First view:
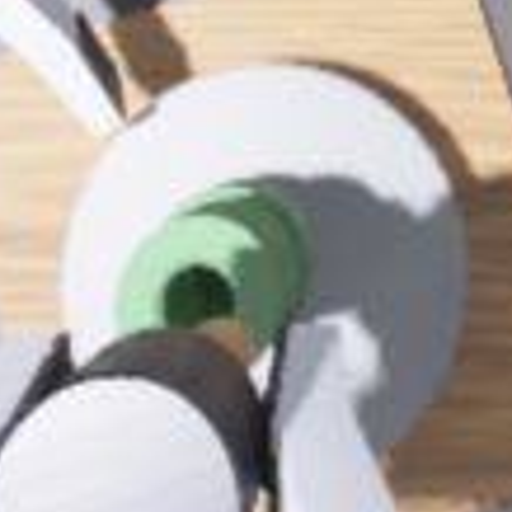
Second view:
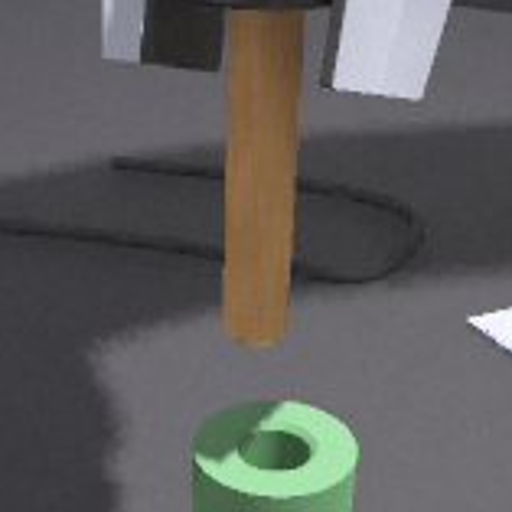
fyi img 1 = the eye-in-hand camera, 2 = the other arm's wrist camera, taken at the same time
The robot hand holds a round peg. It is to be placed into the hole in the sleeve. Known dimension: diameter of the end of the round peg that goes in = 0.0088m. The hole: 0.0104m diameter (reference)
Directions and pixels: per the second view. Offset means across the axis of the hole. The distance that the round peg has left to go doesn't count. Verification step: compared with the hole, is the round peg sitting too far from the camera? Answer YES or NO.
YES
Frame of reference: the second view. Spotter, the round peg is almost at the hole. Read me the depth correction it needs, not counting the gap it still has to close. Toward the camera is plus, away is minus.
+5.7 mm
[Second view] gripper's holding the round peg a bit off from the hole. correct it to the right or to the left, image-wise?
to the right
